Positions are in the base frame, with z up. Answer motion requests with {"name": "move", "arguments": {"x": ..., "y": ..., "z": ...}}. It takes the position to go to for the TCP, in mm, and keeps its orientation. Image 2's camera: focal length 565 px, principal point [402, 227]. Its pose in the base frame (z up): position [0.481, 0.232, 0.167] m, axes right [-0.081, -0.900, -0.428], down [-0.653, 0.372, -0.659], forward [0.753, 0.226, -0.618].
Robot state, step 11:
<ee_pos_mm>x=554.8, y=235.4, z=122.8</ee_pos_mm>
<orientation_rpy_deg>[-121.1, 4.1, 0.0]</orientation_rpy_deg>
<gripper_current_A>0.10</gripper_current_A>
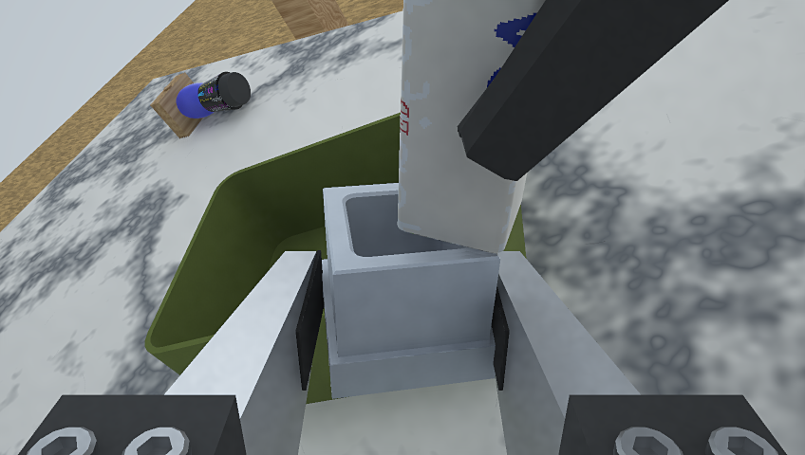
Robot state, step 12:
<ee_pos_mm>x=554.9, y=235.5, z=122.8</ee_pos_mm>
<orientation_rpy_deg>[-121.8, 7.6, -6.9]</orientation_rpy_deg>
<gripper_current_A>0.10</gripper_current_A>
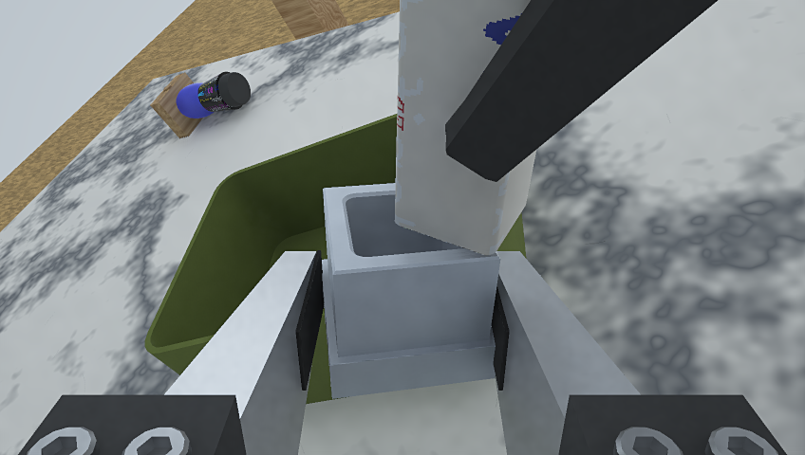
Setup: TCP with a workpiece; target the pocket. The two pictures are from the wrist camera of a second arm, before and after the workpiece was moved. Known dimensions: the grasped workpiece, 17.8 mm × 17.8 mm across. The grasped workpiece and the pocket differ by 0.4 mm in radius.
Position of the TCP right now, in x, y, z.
x=554.9, y=235.5, z=122.8
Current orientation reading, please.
[-121.8, 7.6, -6.9]
